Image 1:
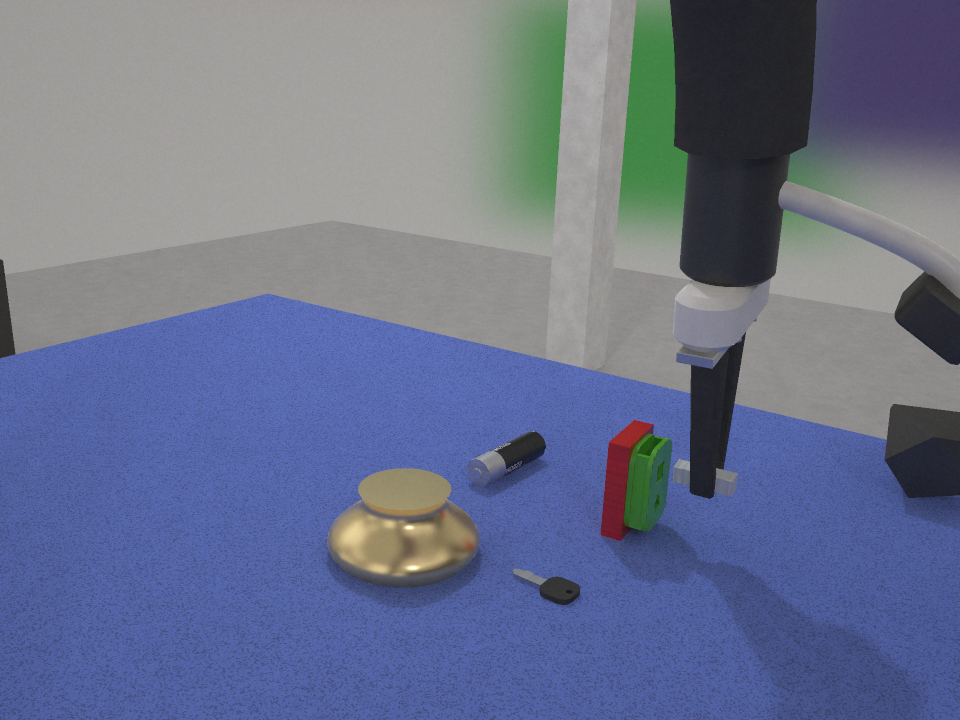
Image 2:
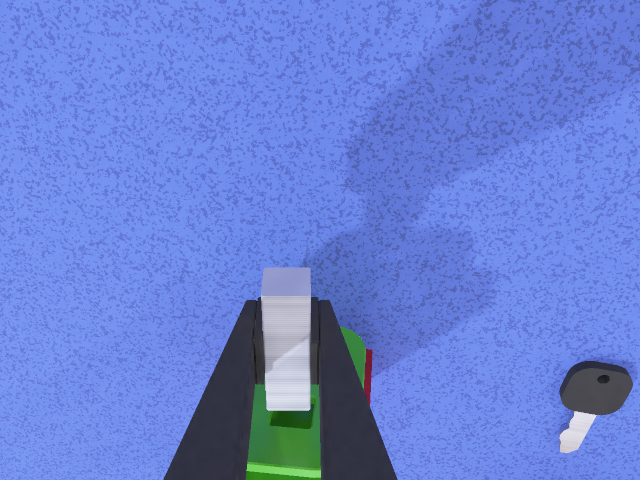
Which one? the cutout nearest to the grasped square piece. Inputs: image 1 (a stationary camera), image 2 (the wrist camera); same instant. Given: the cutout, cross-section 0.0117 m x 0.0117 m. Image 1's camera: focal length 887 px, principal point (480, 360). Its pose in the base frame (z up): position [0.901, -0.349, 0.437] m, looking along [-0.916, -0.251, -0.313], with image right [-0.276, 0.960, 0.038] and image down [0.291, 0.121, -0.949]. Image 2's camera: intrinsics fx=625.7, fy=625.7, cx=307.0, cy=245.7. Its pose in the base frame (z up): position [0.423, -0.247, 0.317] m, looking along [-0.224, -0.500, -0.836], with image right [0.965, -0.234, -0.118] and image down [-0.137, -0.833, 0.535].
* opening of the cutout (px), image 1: (660, 472)
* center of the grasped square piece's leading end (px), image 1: (676, 470)
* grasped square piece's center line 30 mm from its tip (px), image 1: (723, 482)
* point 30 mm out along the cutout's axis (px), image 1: (707, 483)
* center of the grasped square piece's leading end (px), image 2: (288, 394)
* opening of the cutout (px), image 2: (292, 409)
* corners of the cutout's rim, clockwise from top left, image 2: (274, 392), (315, 396), (310, 428), (267, 424)
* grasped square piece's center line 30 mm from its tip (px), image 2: (286, 304)
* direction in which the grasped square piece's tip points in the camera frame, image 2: [0.00, 0.84, 0.54]
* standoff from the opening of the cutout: 9.7 mm
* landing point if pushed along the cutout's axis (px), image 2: (289, 419)
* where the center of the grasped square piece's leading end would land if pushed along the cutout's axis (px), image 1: (661, 466)
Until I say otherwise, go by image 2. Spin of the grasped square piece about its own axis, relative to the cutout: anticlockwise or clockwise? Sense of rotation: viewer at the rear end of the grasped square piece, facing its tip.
anticlockwise
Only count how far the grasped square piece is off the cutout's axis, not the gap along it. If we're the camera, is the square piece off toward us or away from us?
toward us
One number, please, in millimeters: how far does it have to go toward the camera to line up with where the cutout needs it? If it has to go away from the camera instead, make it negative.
-3.6 mm
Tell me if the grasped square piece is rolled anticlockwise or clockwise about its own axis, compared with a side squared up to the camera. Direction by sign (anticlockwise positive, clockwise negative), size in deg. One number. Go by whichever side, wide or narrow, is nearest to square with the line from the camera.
-2
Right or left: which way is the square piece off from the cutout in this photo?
It's off to the left.
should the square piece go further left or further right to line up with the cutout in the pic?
further right
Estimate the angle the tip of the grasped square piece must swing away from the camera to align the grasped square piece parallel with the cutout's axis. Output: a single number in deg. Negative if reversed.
0
